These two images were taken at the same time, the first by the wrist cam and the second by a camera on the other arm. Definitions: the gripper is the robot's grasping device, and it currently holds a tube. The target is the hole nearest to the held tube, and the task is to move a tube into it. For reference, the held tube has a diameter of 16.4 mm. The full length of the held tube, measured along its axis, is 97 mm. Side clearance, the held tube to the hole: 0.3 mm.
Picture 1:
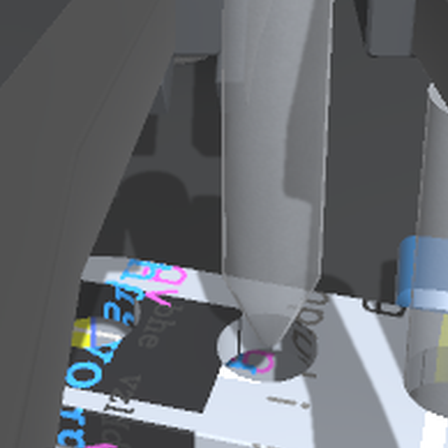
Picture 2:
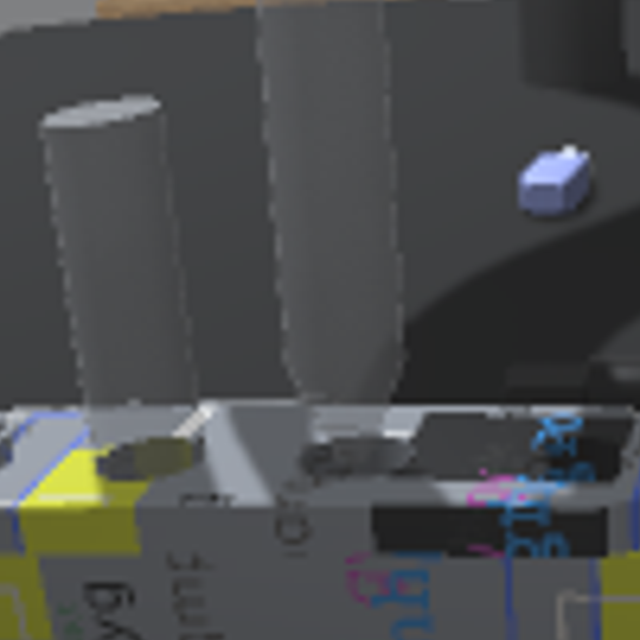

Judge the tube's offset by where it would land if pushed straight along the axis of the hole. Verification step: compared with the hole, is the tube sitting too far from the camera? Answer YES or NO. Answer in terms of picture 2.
NO
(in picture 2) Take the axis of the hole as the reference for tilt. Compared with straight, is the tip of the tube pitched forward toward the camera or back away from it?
The tip is pitched forward toward the camera.
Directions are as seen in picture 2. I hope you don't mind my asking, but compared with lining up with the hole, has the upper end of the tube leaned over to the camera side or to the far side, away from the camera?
Far side
